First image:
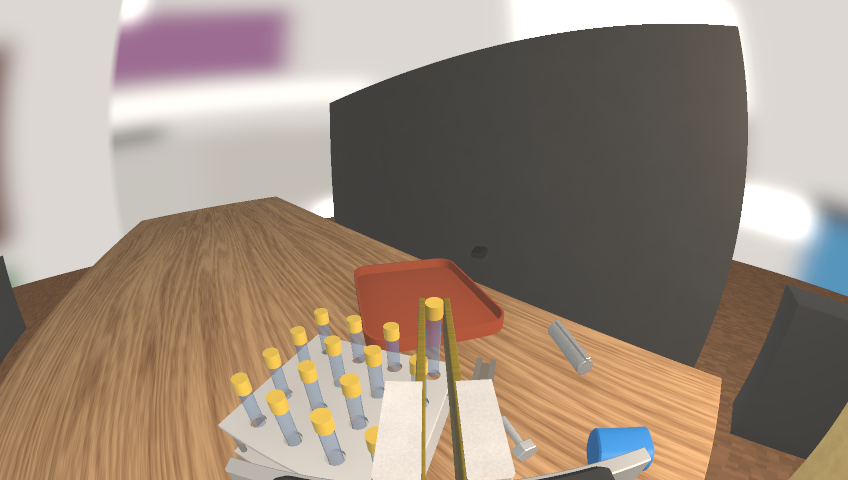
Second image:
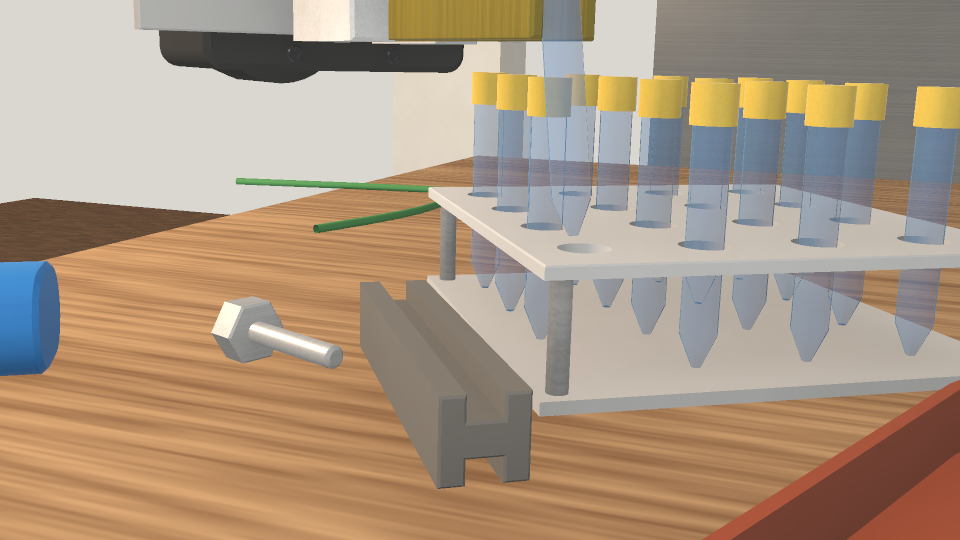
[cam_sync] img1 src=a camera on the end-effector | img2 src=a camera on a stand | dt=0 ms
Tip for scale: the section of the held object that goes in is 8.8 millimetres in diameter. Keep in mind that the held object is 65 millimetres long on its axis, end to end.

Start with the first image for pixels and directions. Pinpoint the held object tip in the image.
(432, 376)

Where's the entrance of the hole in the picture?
(432, 374)

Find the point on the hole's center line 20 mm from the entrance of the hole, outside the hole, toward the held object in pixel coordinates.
(432, 352)

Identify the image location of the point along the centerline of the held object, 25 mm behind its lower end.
(432, 351)

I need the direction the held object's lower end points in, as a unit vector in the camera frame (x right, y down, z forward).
[0.00, 0.91, 0.42]

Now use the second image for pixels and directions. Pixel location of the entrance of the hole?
(584, 248)

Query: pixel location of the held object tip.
(573, 235)

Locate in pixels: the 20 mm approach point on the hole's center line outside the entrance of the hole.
(588, 157)

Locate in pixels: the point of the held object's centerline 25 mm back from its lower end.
(566, 122)

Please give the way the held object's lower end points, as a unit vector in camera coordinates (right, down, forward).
[0.06, 0.99, 0.09]

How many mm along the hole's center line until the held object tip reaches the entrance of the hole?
2.2 mm

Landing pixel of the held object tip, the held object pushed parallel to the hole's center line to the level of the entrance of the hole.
(572, 244)

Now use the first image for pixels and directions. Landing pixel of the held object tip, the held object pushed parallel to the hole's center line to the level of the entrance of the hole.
(432, 378)

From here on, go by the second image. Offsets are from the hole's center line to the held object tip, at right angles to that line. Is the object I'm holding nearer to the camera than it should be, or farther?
It's farther than it should be.

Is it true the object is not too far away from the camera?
No

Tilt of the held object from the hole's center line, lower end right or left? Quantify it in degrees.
Right, 6 deg

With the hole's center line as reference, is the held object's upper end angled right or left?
Left

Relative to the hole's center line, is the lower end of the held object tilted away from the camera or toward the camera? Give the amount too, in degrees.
Toward, 6 deg

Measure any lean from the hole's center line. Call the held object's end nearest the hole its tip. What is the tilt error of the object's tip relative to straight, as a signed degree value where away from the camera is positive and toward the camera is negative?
-6°
